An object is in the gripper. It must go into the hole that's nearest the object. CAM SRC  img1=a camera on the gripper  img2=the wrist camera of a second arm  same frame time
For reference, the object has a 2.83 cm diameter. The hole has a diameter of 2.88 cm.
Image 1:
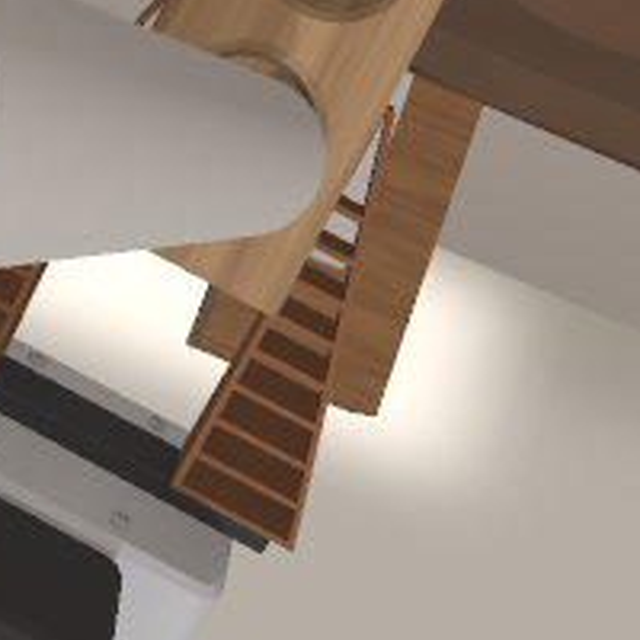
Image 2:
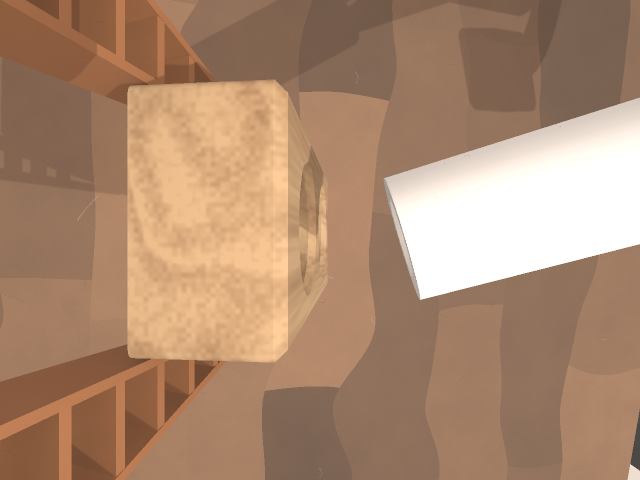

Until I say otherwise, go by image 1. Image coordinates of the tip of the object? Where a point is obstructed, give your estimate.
[245, 155]
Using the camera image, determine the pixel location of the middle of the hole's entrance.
[242, 123]
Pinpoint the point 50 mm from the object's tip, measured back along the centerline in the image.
[146, 142]
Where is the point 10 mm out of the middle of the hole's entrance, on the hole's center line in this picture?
[243, 124]
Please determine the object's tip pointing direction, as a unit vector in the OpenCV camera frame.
[0.33, 0.06, 0.94]
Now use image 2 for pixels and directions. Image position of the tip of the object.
[401, 238]
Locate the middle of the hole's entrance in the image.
[309, 228]
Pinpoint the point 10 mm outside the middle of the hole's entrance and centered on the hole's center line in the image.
[350, 227]
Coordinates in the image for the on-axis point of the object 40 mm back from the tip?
[590, 184]
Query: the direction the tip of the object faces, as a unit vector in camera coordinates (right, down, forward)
[-0.95, 0.28, 0.16]
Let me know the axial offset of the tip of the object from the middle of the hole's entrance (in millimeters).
21.6 mm
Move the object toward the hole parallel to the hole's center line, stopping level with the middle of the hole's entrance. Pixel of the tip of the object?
[306, 238]
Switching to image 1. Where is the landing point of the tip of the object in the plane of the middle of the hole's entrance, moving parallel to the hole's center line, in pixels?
[243, 151]
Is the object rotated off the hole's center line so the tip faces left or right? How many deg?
right, 16.4°
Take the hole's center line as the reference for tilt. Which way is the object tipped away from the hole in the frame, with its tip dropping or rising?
dropping
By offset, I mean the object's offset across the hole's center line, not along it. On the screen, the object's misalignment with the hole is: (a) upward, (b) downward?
(b) downward
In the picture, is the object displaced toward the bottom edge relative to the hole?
Yes
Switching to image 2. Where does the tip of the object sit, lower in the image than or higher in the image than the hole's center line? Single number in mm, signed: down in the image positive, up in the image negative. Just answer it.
2.5
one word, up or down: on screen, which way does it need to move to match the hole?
up
